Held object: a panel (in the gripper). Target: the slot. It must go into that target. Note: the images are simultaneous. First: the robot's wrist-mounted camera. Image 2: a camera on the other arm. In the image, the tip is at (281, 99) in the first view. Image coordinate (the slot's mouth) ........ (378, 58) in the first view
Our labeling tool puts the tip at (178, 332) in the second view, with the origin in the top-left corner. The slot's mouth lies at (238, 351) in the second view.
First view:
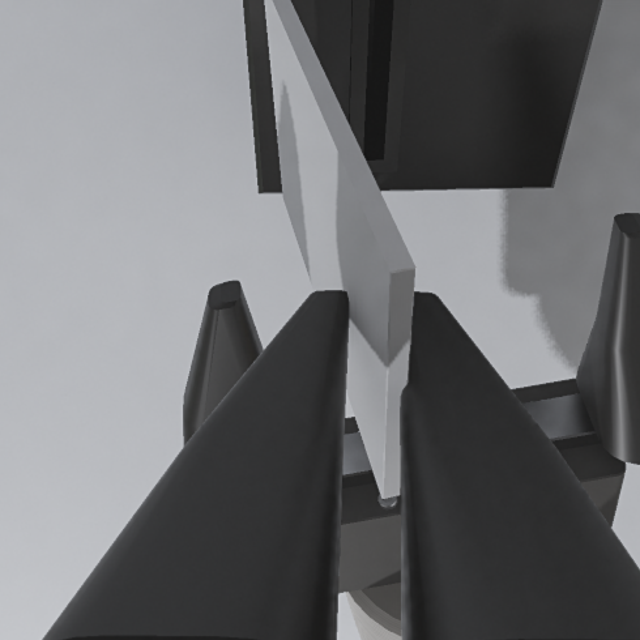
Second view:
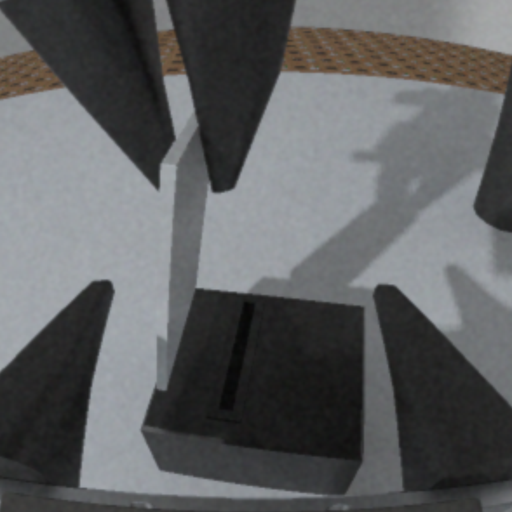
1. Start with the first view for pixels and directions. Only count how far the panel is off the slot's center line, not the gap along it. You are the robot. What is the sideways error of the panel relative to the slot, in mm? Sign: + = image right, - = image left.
-22.5 mm

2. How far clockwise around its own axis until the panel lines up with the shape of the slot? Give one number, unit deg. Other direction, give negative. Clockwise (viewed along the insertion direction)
2.0

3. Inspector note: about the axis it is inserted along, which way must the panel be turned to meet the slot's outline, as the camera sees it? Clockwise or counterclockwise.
clockwise

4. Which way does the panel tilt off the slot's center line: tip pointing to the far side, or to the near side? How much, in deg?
0.9° to the near side

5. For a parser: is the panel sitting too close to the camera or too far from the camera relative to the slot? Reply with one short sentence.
It is too far from the camera.

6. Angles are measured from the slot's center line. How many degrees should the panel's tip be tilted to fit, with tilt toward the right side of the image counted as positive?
9.9°

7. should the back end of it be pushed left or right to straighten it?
left
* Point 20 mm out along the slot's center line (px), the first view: (388, 105)
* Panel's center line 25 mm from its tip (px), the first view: (305, 164)
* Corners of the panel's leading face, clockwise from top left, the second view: (188, 284), (196, 286), (165, 391), (156, 389)
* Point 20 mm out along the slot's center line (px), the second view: (237, 317)
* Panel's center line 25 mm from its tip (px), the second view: (181, 286)
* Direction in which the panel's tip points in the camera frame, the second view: [-0.16, 0.64, 0.75]
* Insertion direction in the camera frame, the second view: [0.01, 0.67, 0.74]
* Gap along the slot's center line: 11.4 mm
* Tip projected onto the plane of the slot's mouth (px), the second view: (181, 351)
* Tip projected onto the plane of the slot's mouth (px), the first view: (280, 73)

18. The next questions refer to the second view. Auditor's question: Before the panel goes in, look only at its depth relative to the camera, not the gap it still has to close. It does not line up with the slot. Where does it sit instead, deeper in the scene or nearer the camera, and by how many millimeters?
Deeper in the scene, 3.7 mm

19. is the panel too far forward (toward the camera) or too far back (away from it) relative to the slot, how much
too far back, 3.7 mm
